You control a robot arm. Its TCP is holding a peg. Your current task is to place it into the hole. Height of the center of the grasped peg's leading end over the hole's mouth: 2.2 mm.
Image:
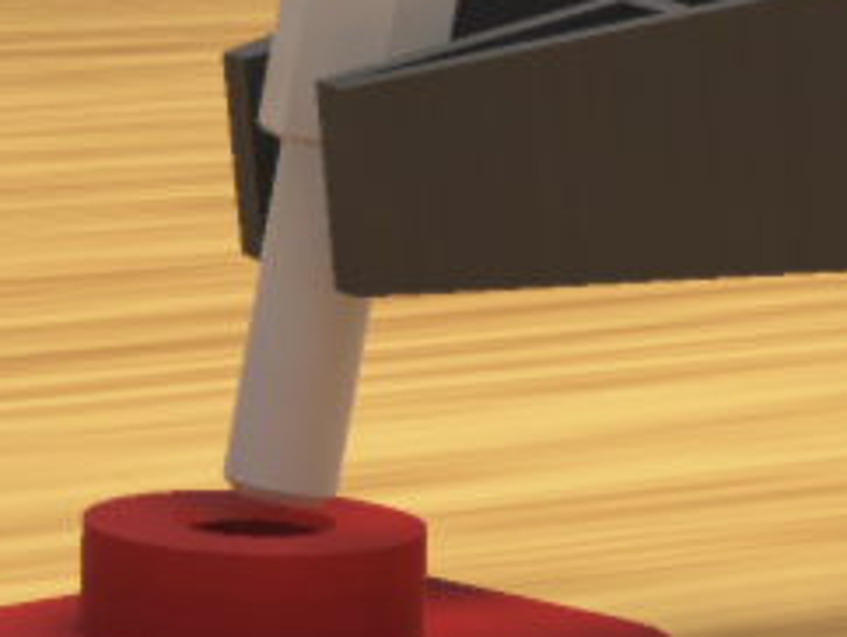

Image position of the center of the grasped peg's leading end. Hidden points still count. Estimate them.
(277, 496)
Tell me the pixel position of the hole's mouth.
(254, 521)
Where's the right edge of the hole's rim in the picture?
(325, 523)
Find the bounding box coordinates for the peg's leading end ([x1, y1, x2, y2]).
[233, 486, 321, 506]
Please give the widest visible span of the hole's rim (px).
140 px
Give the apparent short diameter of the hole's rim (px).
26 px
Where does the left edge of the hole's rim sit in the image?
(184, 518)
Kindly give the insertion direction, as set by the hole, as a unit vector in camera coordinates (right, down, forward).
[-0.03, 0.99, 0.16]
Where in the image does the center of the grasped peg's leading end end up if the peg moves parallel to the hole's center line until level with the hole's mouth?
(276, 527)
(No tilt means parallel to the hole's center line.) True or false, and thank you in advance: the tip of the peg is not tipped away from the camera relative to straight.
True
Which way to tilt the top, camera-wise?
Toward the camera.
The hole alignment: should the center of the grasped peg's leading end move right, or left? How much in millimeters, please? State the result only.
Left, 1.6 mm
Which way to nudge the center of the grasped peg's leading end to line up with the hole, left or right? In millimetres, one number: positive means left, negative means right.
1.6
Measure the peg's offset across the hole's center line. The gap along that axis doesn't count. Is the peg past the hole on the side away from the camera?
No
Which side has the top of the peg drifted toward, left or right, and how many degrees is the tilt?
Right, 8°
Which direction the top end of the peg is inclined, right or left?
It is inclined to the right.
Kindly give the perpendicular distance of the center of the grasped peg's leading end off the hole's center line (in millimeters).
2.6 mm
